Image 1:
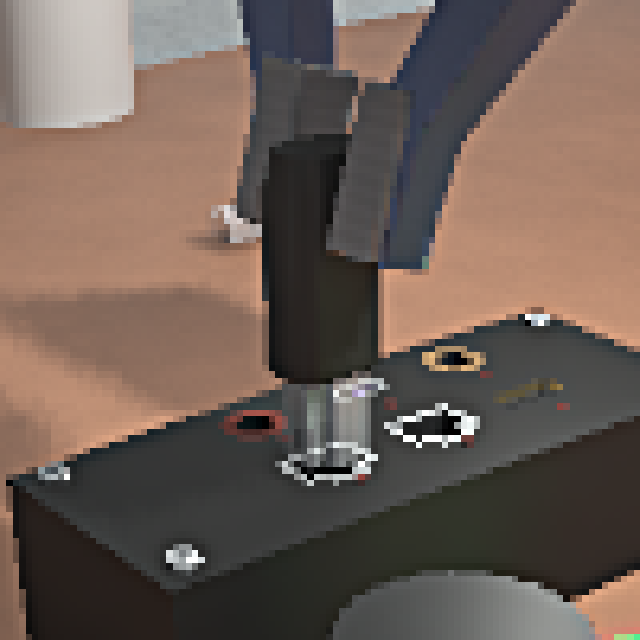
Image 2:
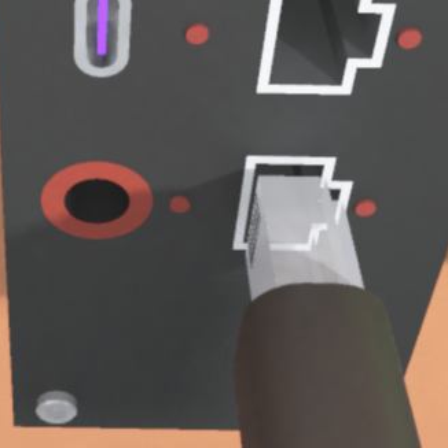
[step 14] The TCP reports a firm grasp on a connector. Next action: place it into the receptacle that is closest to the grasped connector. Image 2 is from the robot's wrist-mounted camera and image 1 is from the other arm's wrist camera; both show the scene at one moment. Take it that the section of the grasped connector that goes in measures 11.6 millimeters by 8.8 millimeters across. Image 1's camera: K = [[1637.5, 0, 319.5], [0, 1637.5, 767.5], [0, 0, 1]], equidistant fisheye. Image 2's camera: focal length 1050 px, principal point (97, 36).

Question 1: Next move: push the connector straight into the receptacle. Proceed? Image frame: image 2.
Yes. It's lined up and straight, so guide it straight in.
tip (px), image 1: (326, 453)
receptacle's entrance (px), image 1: (326, 461)
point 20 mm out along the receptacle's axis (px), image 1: (324, 343)
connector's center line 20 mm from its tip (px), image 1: (323, 335)
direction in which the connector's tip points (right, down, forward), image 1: [0.02, 0.80, 0.60]
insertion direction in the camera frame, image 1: [0.02, 0.80, 0.59]
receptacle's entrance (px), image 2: (282, 204)
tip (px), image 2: (284, 215)
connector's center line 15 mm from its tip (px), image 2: (306, 340)
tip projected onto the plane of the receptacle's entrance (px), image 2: (282, 205)
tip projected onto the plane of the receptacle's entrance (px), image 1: (326, 461)
